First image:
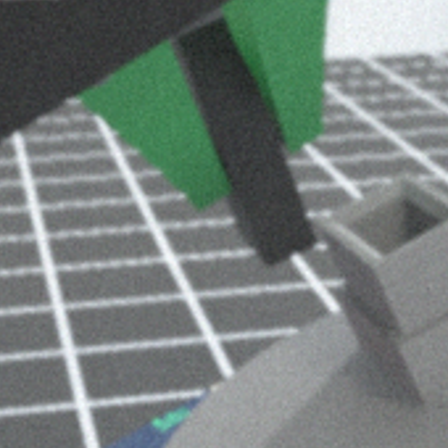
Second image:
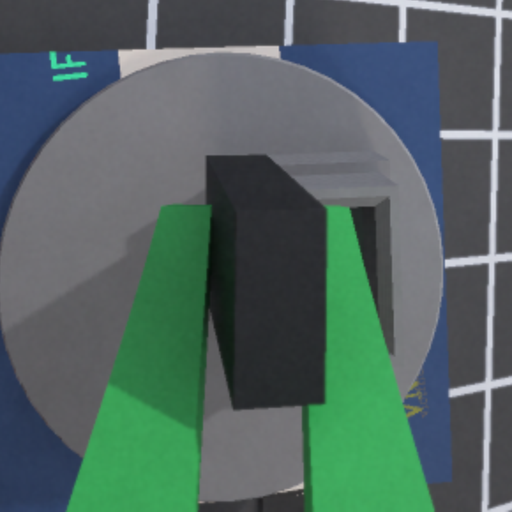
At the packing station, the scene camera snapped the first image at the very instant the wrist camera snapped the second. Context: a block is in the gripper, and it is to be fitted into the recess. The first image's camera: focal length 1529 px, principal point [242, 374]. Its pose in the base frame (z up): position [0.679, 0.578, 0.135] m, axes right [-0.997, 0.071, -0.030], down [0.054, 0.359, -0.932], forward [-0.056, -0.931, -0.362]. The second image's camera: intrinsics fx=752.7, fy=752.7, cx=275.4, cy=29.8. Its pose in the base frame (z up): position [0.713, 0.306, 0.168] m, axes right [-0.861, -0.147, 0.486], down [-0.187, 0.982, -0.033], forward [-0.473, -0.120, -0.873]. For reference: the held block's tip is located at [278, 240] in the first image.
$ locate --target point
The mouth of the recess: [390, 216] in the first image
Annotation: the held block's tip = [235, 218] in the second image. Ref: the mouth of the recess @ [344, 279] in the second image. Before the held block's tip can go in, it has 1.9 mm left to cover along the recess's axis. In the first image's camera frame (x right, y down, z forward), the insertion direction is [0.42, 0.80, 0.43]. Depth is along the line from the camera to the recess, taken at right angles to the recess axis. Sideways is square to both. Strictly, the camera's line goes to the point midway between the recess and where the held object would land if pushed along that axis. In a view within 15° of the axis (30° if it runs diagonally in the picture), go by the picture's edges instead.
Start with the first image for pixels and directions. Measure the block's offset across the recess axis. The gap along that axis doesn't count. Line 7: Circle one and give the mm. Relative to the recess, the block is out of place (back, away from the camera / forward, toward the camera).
Back, away from the camera, 7.5 mm
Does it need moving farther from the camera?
No.
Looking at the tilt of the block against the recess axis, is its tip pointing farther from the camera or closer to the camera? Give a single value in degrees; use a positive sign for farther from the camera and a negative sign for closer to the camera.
-1
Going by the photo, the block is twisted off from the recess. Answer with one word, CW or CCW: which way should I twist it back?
CCW
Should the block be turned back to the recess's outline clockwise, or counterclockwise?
counterclockwise
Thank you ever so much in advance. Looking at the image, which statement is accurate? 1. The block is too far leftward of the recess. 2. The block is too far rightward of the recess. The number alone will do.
1
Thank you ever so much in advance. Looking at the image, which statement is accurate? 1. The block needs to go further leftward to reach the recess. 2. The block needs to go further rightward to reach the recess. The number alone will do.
2
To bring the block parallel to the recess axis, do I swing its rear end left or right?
left
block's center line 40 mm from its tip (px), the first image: [194, 26]
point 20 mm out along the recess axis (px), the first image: [345, 113]
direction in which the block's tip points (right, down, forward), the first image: [0.35, 0.84, 0.42]
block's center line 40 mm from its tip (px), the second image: [278, 302]
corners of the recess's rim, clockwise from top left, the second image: [307, 212], [377, 208], [382, 345], [311, 350]
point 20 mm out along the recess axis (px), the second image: [371, 324]
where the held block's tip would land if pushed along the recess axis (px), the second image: [235, 216]
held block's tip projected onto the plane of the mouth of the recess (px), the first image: [282, 249]
